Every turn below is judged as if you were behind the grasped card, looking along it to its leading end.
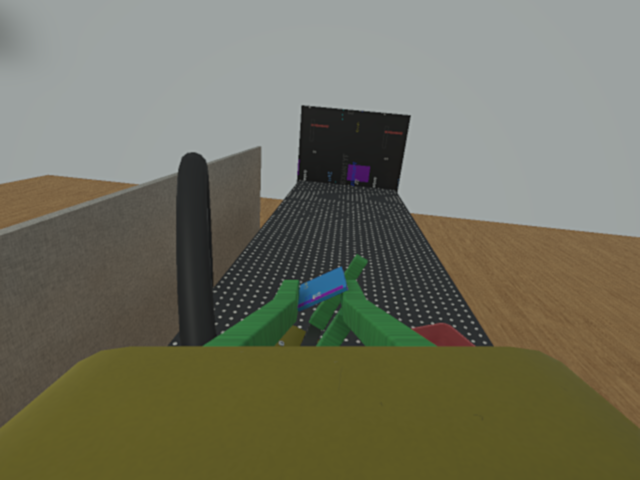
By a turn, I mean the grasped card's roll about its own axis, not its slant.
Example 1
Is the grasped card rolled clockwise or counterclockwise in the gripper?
counterclockwise

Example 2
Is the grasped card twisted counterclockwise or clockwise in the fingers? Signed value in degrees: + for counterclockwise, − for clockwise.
+25
